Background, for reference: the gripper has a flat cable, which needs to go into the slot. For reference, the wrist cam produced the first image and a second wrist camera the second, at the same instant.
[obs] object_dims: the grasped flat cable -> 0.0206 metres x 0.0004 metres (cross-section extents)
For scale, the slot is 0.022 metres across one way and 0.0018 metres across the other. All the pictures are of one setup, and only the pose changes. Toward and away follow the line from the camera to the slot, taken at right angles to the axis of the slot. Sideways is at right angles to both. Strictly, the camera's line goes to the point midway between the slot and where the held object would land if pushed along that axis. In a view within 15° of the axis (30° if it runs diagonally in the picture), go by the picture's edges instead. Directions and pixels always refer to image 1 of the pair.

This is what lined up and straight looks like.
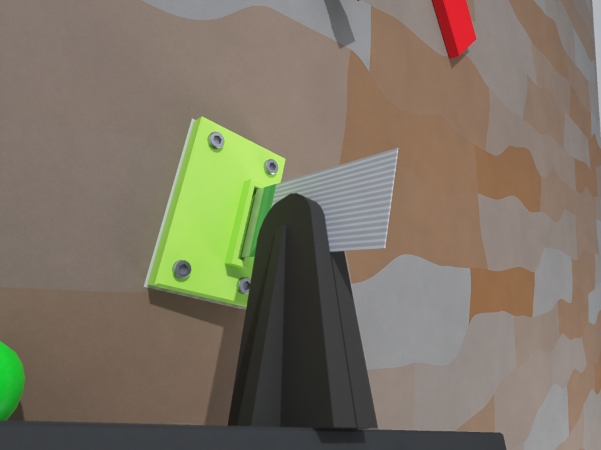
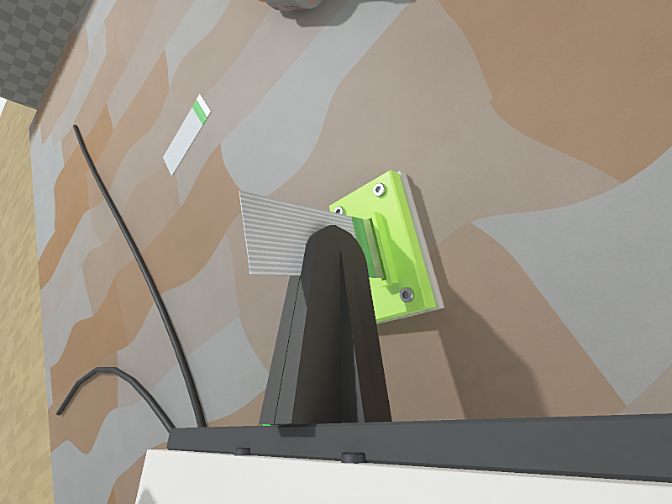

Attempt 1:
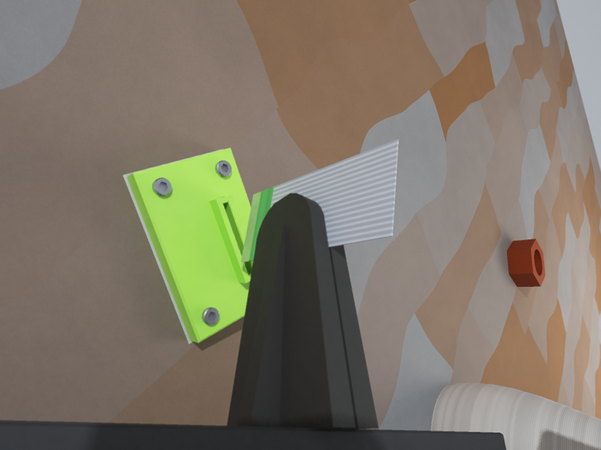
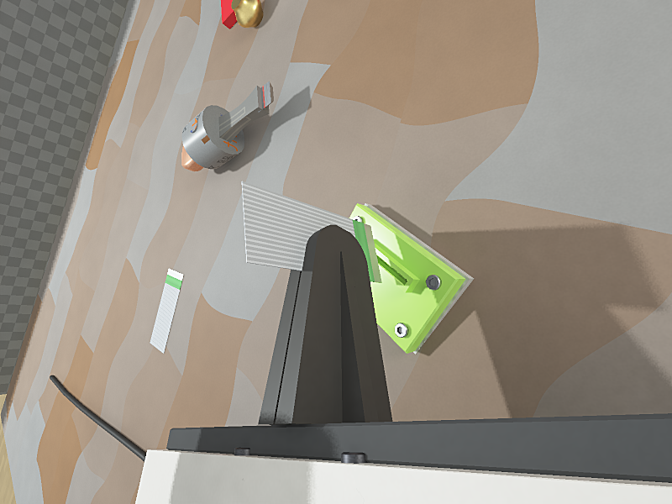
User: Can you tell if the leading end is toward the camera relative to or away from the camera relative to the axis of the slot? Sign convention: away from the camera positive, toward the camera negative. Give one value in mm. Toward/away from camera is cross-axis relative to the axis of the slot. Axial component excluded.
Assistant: 1.6

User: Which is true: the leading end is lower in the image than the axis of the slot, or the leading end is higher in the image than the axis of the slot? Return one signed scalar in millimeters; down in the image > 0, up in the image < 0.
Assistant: -2.8

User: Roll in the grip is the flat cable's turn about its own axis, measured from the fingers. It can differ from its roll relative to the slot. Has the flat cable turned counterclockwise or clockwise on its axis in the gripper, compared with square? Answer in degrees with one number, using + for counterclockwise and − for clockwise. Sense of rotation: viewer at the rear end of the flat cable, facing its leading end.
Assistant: 0

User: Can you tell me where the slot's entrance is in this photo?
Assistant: (238, 238)

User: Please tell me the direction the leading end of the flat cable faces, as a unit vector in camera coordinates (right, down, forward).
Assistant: [-0.65, 0.16, 0.74]

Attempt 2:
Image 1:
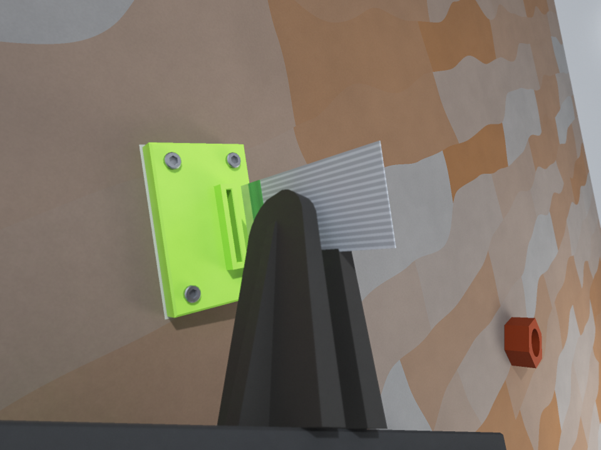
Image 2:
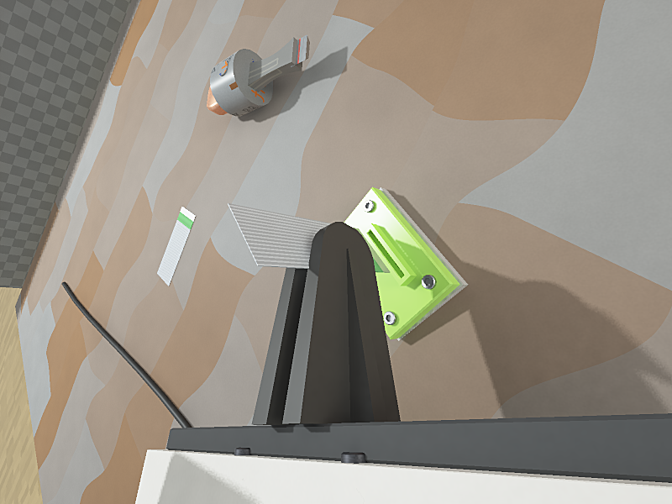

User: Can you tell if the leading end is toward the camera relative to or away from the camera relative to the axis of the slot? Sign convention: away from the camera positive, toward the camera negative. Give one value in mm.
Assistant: 0.3

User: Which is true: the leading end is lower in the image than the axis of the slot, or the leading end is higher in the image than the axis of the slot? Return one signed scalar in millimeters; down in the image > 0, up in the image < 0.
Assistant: -0.6

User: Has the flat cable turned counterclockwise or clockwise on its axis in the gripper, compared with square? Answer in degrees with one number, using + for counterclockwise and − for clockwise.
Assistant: 24

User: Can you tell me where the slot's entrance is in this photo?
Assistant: (234, 225)

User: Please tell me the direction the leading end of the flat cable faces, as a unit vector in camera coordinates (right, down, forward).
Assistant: [-0.62, 0.09, 0.78]

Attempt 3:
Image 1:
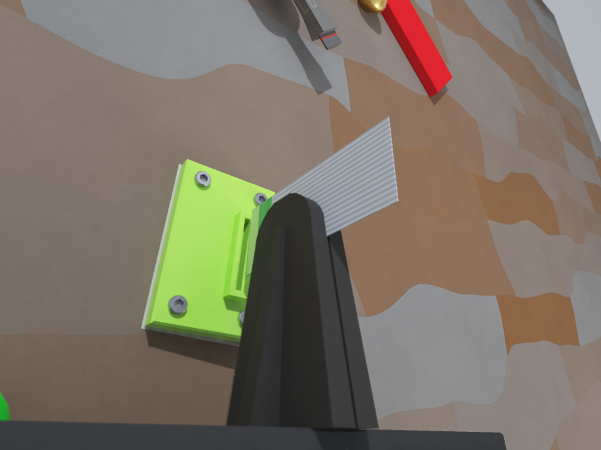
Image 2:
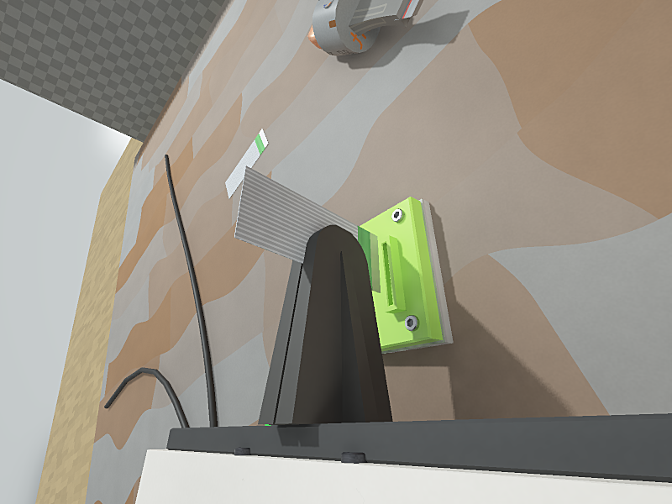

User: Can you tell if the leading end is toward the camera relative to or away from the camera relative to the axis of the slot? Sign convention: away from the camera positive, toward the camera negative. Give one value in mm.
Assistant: 1.6

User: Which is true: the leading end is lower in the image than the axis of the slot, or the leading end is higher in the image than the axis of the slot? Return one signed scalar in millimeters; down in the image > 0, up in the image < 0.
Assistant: -1.9

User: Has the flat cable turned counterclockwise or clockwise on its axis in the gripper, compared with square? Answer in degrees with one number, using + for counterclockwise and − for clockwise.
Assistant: -1

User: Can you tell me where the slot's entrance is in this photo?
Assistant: (243, 253)

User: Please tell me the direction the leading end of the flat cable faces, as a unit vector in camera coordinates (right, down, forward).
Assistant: [-0.63, 0.35, 0.69]
